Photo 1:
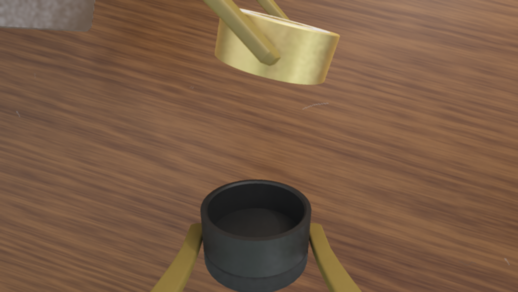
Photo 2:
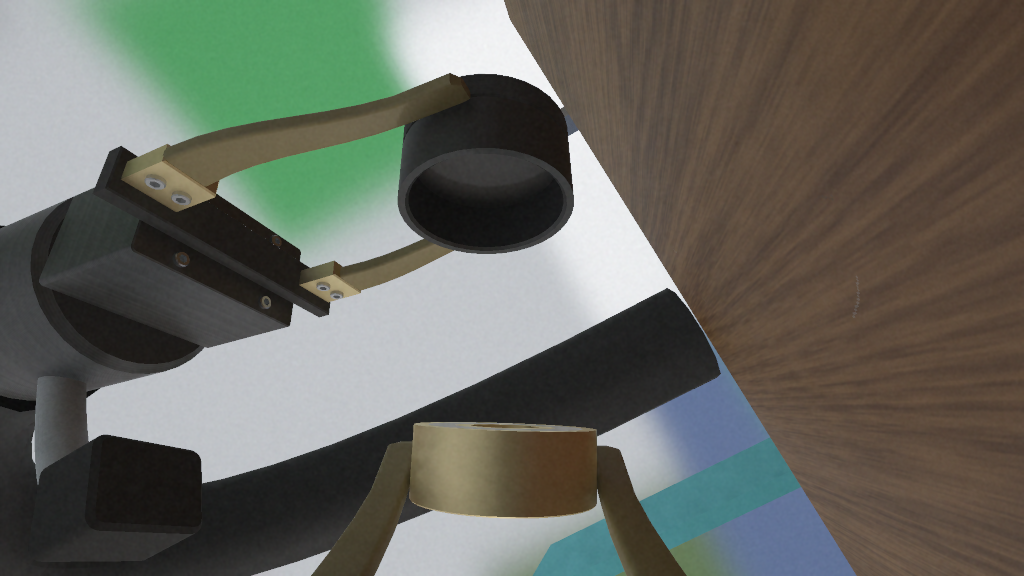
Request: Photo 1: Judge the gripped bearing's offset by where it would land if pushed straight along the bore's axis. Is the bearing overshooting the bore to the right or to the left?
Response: right
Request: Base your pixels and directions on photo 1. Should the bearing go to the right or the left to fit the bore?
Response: It should go to the left.
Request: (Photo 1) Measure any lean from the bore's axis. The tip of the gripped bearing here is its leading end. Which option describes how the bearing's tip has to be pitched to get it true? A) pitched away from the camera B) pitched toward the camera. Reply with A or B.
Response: B
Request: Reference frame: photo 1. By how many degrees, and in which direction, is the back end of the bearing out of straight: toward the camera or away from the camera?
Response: 8°, toward the camera
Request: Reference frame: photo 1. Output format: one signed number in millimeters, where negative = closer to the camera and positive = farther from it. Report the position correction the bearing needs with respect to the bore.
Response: -2.4
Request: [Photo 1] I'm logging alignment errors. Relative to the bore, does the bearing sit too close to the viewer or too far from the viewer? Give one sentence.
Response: It sits too far from the viewer.
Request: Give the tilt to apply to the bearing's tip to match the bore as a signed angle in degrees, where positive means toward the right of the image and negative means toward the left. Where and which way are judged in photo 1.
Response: +13°
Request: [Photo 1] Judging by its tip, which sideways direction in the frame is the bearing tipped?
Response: Left
